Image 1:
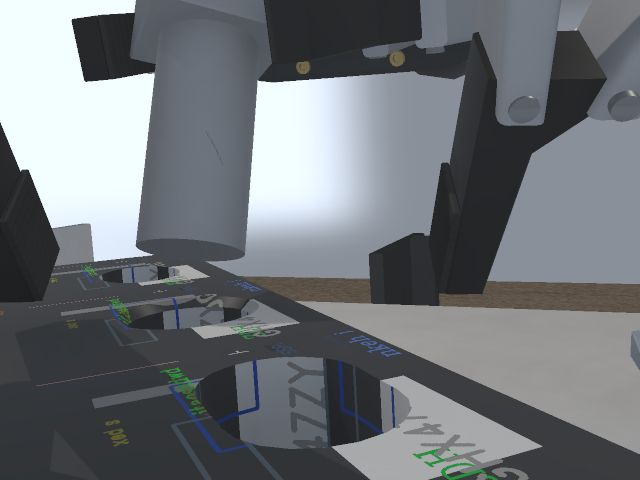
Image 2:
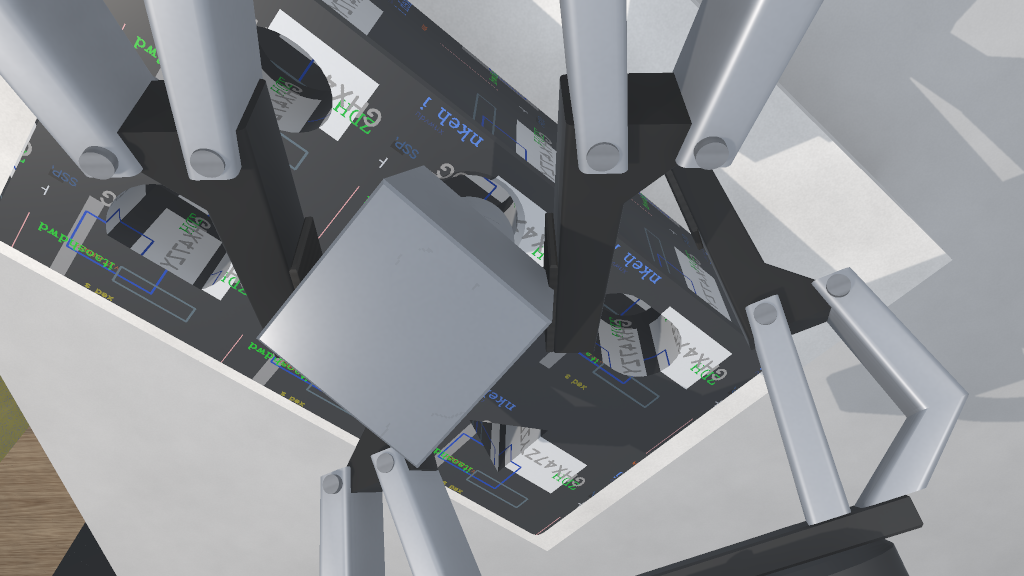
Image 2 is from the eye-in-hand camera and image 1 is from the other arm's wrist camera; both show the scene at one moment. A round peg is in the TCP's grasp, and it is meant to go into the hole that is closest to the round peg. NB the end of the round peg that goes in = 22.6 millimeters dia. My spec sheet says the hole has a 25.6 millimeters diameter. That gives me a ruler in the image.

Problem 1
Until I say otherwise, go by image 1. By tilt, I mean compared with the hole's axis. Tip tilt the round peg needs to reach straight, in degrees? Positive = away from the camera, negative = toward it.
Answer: +18°
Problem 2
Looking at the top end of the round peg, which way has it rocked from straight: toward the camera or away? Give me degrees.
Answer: Away from the camera, 18°
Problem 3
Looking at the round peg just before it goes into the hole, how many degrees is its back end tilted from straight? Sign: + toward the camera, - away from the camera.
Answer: -18°
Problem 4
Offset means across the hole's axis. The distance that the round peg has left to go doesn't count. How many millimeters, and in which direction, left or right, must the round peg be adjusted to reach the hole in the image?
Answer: 1 mm, left
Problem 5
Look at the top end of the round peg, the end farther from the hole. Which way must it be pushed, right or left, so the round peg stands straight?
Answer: Left
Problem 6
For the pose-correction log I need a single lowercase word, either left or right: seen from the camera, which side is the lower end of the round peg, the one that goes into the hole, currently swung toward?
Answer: left
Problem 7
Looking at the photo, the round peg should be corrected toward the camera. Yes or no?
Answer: Yes
